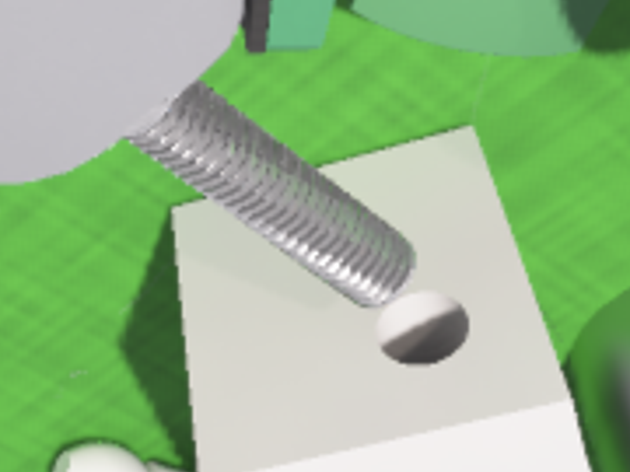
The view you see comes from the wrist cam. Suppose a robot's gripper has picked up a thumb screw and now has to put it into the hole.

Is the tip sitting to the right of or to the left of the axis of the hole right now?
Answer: left
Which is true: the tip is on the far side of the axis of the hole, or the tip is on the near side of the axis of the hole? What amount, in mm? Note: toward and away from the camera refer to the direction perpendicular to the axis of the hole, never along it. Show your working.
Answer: Tip at [383, 273], hole at [422, 328]
Gap along the axis ≈ 10.8 mm
Pushed straight in, it lands at [408, 344]
Its miss has a component of 12.0 px to the near side
Scale that way ≈ 8.06 px/mm
Offset = 12.0 / 8.06 = 1.5 mm
Final answer: near side, 1.5 mm
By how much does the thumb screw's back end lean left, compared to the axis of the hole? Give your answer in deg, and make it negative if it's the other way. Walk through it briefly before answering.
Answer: Tip at [383, 273]
30 mm back along its center line: [162, 108]
If it were straight, that would be at [302, 34]
The difference has a component of 157.7 px left
At about 12.19 px/mm, that's 157.7 / 12.19 = 12.9 mm
Its back end leans asin(12.9 / 30) = 25° that way, so its tip points right
Final answer: 25
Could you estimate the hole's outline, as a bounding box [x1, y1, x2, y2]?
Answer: [375, 292, 469, 365]
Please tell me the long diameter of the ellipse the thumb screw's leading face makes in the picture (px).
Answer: 82 px
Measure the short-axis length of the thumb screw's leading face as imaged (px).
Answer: 56 px
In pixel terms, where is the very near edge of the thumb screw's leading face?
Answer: [393, 303]
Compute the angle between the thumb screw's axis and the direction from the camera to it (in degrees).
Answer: 48°
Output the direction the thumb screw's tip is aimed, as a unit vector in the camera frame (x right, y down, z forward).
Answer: [0.73, 0.52, 0.45]
